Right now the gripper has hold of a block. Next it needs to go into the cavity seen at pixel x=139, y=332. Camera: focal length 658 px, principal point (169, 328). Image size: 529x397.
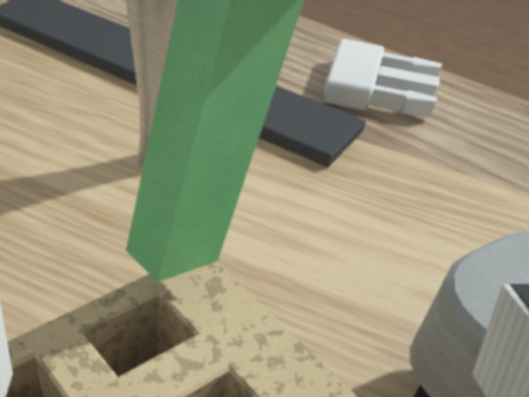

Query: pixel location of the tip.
(172, 256)

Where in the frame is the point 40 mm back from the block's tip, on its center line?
(223, 65)

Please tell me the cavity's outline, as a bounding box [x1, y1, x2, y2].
[82, 293, 196, 375]

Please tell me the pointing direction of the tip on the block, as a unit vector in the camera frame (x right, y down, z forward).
[-0.21, 0.71, 0.67]

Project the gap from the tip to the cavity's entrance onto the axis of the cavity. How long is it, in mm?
9 mm

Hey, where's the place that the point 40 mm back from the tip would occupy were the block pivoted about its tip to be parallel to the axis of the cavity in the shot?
(182, 74)

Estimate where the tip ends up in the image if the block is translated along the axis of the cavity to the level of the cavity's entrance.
(170, 285)

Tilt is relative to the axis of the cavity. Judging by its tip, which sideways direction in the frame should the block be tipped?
Right

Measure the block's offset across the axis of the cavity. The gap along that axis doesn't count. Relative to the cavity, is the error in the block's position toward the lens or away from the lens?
Away from the lens

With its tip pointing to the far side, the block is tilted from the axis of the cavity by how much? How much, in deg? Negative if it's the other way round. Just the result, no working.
-7

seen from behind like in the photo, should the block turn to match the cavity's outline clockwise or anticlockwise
clockwise

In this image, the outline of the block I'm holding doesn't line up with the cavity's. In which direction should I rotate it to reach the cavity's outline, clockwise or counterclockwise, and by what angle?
Clockwise, 2°.
